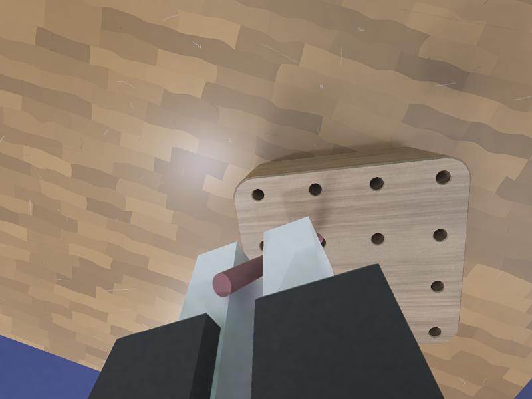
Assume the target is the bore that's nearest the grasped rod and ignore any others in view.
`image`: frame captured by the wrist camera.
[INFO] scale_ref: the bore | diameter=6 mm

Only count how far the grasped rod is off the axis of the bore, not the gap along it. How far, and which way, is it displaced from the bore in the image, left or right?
1.0 mm left
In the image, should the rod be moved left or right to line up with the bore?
Right
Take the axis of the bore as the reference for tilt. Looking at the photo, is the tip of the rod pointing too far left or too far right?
It's pointing too far right.
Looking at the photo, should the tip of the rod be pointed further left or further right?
It should be pointed further left.
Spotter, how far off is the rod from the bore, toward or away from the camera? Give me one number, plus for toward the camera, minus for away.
+4.5 mm
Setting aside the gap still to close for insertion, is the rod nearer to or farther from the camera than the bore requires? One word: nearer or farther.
nearer
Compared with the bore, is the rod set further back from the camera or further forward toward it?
Further forward
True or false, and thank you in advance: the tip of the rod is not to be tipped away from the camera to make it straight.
True
